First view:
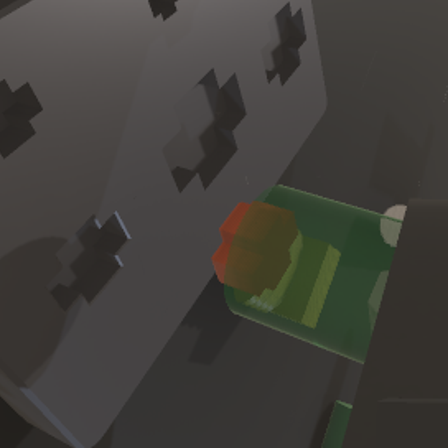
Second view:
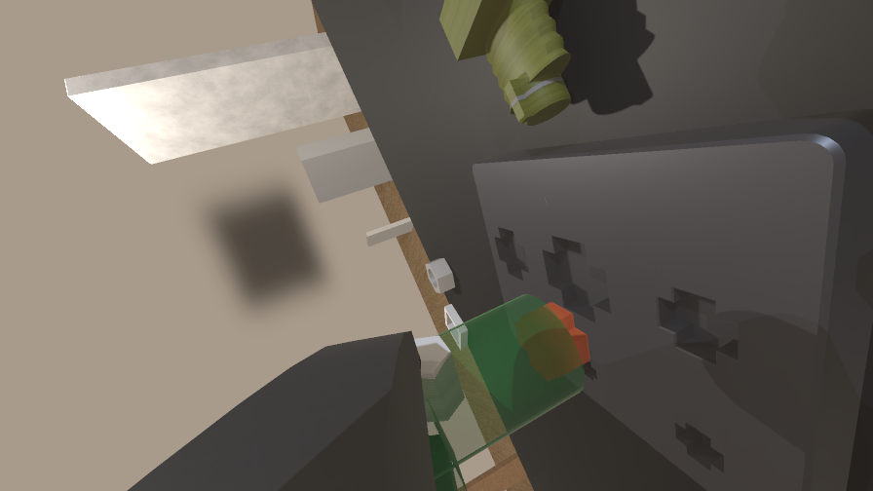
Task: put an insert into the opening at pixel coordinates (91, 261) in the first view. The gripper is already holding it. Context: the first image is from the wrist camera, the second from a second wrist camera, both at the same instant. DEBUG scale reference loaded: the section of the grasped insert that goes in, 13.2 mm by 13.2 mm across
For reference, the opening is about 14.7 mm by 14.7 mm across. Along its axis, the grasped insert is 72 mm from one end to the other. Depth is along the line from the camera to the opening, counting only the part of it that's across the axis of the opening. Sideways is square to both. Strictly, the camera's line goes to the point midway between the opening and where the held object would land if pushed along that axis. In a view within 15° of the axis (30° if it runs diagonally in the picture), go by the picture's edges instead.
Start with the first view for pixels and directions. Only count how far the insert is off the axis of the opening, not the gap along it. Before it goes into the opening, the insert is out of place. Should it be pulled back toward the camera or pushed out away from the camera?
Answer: Pulled back

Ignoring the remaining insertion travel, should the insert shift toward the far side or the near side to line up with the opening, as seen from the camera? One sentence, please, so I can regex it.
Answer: It should shift toward the near side.

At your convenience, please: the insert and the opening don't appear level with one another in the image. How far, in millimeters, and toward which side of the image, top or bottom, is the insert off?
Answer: Toward the top, 11.0 mm

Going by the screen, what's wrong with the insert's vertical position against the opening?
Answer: It's high

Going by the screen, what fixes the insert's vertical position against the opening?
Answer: Bring it lower

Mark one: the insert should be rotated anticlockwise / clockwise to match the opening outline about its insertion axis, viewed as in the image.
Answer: anticlockwise

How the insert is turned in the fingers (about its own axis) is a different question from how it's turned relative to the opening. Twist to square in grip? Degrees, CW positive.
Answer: +10°

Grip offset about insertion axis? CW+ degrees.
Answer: -10°

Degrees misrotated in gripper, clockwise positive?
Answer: -10°
